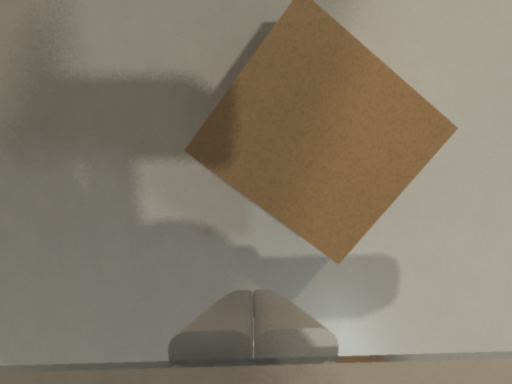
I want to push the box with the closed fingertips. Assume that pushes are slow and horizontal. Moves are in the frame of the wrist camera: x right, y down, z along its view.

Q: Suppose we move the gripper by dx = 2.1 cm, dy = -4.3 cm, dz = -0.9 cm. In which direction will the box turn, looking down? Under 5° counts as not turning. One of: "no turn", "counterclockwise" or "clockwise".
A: counterclockwise

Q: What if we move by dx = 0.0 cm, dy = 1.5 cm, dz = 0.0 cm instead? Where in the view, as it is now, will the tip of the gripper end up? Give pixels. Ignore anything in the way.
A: (252, 338)

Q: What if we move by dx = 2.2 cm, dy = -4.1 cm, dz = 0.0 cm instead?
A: (312, 185)
